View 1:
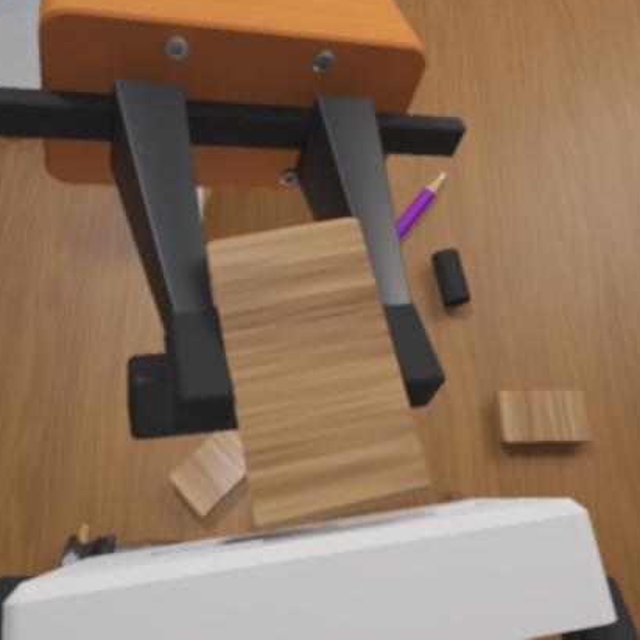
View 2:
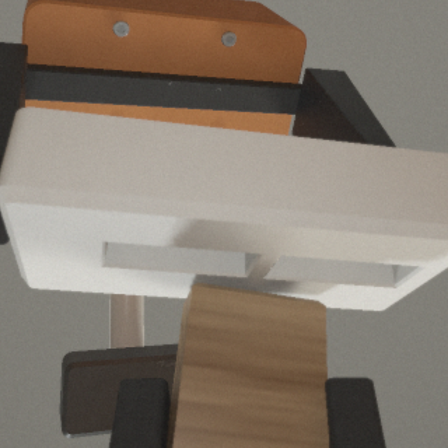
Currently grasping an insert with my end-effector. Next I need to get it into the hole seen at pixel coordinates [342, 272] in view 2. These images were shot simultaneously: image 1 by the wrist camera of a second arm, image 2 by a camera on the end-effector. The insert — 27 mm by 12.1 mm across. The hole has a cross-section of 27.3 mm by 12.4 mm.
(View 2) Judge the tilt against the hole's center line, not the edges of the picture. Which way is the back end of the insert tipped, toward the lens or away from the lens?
Toward the lens

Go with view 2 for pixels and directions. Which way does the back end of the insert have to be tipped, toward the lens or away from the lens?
Away from the lens

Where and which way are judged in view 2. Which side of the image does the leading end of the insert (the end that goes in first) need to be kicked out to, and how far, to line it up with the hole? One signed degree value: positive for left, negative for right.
4°

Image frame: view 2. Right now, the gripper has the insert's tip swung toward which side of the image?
Right

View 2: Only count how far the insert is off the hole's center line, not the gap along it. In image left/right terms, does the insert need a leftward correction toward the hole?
No

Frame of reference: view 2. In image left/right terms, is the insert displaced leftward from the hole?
Yes

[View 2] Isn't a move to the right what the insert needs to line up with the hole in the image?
Yes

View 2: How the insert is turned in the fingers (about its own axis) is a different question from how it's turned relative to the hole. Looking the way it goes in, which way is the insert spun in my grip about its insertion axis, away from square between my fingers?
Clockwise

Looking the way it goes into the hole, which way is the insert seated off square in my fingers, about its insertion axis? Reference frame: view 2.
Clockwise

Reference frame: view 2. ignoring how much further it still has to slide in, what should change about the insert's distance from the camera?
make it closer
